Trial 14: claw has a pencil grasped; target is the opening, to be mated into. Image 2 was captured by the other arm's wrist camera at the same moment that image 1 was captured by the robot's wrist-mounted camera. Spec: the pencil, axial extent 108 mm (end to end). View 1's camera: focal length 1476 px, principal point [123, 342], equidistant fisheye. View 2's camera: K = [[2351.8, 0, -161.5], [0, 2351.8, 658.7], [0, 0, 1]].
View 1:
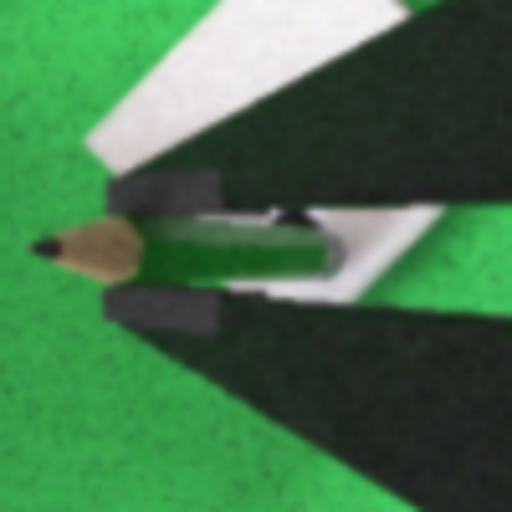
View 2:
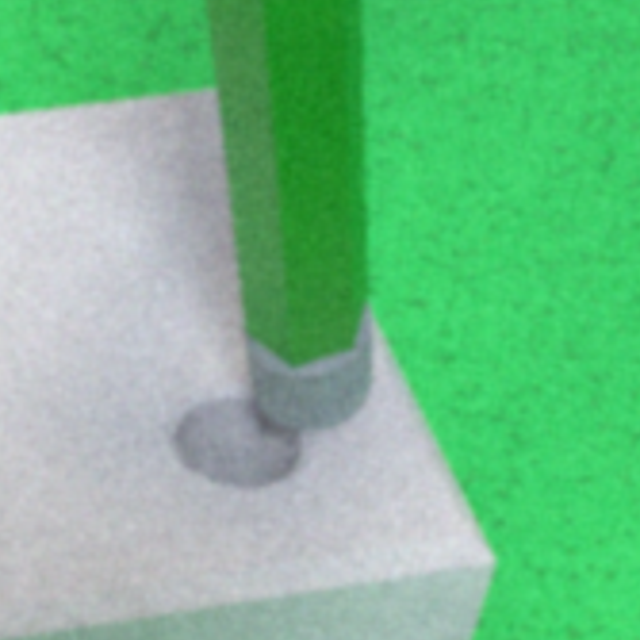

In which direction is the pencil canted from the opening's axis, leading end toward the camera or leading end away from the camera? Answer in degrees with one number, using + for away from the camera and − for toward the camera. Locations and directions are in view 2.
19

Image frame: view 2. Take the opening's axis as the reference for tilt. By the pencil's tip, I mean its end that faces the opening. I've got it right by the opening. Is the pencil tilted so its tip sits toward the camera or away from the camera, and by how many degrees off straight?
Tip away from the camera, 19°

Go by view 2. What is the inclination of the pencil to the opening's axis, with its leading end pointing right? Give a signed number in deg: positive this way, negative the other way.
8

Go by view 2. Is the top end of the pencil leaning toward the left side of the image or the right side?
Left side

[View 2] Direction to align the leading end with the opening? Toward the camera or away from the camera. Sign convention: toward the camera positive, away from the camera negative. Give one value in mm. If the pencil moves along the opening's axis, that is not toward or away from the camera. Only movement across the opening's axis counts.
4

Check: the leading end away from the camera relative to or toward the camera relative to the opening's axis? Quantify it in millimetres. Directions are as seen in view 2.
4 mm away

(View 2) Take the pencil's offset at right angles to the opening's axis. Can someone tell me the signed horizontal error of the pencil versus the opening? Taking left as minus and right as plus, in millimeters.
+5 mm

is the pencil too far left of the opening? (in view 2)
no
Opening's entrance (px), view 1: [296, 236]
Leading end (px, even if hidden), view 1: [323, 254]
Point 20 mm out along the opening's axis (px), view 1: [298, 237]
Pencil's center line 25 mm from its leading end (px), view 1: [276, 253]
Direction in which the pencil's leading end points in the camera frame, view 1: [0.44, -0.05, 0.90]
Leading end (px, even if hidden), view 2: [311, 383]
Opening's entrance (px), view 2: [240, 434]
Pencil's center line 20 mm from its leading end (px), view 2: [302, 248]
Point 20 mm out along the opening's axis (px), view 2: [275, 241]
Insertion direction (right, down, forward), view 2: [0.00, 0.63, 0.78]
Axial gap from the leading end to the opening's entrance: 3 mm
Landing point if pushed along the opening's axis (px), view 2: [305, 414]
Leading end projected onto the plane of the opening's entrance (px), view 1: [322, 254]
